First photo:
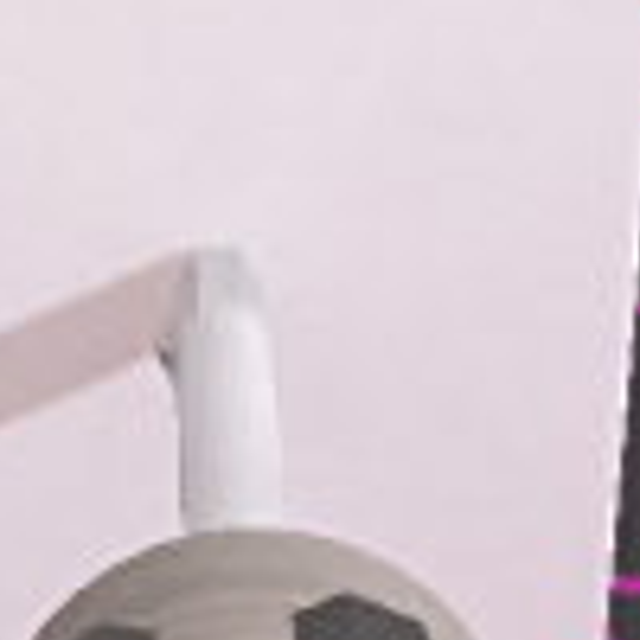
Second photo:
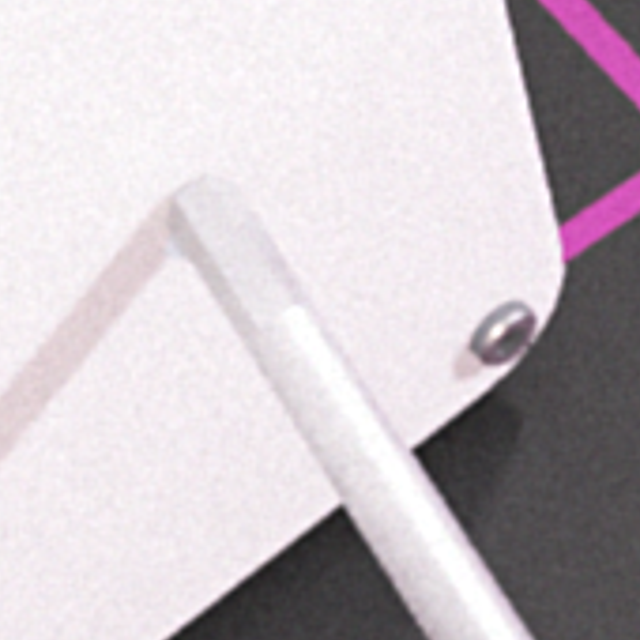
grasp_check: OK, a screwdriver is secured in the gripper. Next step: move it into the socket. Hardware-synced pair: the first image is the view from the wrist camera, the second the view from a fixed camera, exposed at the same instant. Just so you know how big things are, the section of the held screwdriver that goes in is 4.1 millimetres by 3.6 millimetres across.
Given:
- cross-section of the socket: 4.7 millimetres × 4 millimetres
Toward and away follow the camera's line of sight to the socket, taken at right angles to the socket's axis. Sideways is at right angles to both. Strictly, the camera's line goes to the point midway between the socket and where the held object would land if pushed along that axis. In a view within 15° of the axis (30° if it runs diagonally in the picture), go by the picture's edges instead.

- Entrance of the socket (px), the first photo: (202, 346)
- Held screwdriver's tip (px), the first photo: (217, 282)
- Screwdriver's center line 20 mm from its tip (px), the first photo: (228, 431)
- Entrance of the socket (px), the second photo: (198, 229)
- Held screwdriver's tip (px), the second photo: (198, 198)
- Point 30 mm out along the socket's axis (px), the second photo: (565, 602)
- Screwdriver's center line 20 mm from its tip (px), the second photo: (379, 481)
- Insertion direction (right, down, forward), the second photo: [-0.67, -0.63, 0.39]
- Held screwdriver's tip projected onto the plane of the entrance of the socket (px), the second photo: (192, 192)
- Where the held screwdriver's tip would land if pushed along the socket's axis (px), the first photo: (216, 279)

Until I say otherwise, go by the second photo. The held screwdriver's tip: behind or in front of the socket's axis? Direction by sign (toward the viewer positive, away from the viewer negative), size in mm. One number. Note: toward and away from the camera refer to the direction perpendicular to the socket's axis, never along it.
3.0

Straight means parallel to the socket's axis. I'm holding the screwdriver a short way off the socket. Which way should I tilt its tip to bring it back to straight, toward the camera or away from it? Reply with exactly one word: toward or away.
toward

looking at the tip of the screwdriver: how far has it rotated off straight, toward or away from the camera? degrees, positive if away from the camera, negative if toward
+3°

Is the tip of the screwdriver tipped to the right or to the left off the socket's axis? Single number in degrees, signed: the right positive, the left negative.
10

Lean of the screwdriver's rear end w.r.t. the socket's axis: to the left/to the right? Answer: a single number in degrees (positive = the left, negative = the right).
10
